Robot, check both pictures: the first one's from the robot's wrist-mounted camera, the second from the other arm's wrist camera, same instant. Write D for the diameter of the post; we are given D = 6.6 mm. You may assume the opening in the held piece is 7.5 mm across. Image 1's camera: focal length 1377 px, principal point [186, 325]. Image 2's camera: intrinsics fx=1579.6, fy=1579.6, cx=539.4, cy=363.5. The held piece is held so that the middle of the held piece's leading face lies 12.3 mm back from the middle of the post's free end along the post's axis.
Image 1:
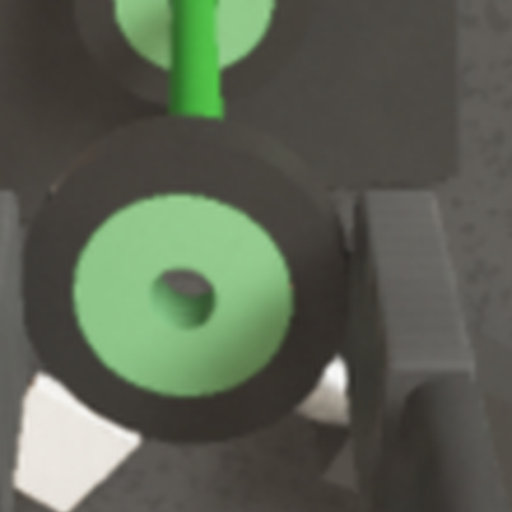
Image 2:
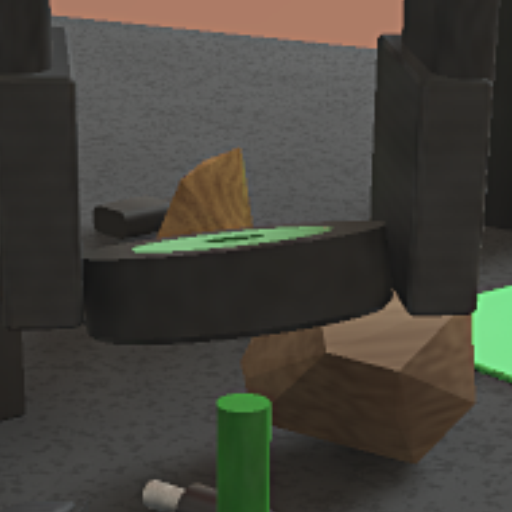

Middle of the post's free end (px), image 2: [243, 402]
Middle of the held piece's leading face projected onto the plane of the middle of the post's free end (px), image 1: [190, 208]
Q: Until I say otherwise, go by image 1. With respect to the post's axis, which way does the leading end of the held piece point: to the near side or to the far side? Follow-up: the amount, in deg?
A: 12° to the far side
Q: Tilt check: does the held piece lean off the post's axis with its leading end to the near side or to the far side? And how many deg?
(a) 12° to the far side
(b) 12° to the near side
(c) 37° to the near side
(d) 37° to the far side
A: a
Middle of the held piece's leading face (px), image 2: [243, 319]
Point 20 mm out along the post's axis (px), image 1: [196, 269]
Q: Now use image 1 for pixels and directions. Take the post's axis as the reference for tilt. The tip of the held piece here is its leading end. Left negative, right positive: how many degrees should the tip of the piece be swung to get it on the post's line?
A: -5°
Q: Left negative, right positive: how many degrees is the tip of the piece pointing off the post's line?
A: 5°
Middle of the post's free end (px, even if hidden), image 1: [195, 174]
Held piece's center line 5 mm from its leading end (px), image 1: [186, 282]
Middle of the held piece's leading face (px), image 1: [190, 265]
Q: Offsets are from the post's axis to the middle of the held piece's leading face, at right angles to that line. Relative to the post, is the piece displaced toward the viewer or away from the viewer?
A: Away from the viewer
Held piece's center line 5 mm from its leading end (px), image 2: [237, 277]
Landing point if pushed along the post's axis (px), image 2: [243, 416]
